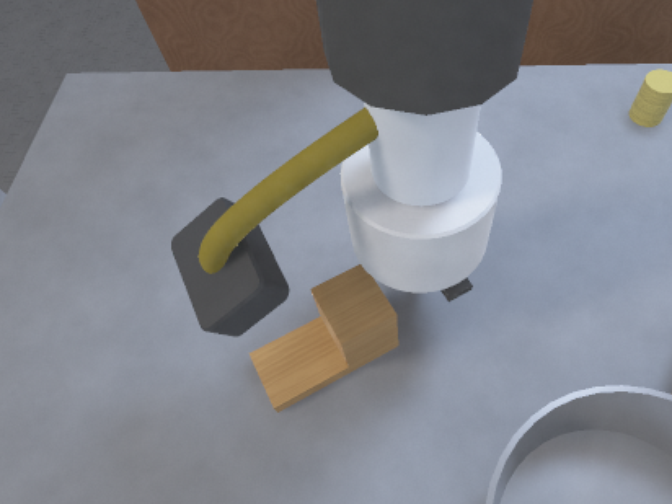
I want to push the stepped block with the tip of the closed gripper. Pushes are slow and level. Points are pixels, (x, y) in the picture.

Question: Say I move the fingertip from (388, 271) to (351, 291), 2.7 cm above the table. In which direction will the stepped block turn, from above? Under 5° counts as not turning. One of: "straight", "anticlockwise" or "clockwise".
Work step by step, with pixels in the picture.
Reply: In the picture, it goes mostly left.
The center of mass is at (343, 329).
The push's line passes above the center of mass.
Pushing left, above the center of mass, turns it counterclockwise.
Answer: anticlockwise
